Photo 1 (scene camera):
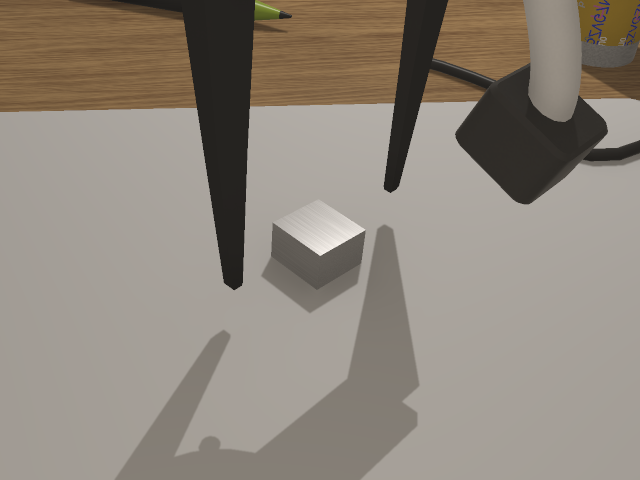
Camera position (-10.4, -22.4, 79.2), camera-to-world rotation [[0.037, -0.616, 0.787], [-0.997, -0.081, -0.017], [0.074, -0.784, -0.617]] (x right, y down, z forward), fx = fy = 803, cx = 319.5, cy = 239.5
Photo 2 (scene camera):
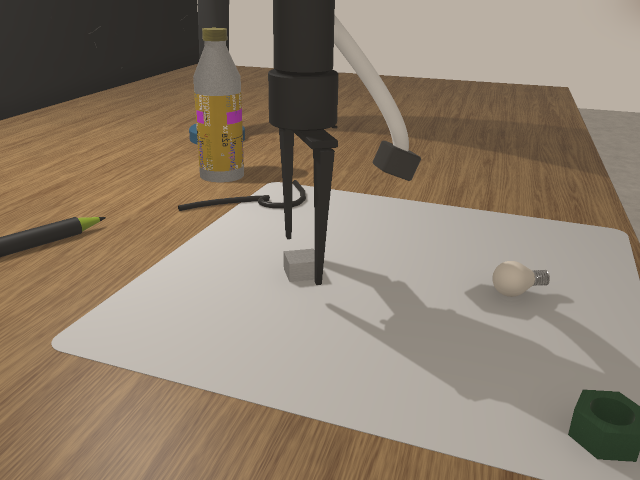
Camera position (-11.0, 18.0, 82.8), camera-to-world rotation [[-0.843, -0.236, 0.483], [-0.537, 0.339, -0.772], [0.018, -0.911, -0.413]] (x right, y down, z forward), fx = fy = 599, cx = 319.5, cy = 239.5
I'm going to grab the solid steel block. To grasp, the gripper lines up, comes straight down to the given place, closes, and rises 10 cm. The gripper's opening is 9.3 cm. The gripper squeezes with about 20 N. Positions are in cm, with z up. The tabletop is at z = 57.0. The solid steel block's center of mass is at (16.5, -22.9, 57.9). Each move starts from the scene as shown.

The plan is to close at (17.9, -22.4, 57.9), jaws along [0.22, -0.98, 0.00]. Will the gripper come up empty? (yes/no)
yes

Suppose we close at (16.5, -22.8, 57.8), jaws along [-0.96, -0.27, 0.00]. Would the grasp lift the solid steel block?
Yes.

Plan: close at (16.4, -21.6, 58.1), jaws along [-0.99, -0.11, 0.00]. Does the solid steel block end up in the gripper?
No.

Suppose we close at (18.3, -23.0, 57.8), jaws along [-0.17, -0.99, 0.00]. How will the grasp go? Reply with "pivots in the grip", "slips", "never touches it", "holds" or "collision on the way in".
slips

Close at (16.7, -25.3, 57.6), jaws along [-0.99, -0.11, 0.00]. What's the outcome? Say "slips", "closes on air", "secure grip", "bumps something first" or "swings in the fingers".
closes on air

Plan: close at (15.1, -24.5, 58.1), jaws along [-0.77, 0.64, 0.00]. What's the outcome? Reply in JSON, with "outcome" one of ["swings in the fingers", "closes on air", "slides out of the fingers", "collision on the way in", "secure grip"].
{"outcome": "closes on air"}

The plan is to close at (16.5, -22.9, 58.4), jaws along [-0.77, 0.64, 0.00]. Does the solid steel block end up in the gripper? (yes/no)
yes

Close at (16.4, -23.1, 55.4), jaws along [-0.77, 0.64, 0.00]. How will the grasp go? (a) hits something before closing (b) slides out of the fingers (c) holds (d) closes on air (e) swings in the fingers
a

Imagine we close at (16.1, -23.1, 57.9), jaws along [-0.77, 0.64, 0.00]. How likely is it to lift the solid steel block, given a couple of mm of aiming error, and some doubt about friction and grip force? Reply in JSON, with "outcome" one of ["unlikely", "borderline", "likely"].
{"outcome": "likely"}

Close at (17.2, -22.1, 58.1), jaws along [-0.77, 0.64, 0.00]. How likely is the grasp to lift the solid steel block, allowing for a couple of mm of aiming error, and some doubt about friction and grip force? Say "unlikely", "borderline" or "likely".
likely

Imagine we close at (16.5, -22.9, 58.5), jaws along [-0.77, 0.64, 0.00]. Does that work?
Yes.
